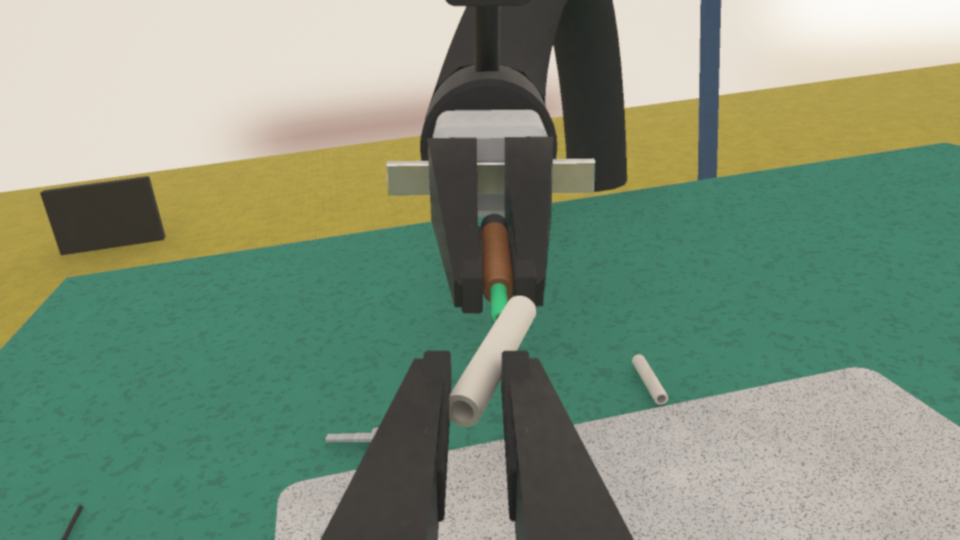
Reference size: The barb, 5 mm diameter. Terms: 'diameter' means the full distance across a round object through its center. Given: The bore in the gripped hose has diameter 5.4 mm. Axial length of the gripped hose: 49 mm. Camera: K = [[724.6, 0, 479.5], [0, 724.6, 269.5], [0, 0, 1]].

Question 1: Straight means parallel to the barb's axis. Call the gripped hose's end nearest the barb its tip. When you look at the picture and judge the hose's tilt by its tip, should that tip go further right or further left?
The tip should go further left.

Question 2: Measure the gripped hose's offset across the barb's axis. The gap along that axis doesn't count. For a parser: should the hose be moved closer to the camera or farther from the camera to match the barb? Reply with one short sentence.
It should be moved farther from the camera.

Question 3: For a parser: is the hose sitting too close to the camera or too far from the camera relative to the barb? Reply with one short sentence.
It is too close to the camera.

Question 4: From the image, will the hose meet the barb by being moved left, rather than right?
Yes

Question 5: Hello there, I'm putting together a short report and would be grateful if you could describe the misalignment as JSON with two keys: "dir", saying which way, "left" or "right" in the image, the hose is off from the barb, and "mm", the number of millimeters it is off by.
{"dir": "right", "mm": 6}

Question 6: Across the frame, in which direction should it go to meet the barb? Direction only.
left
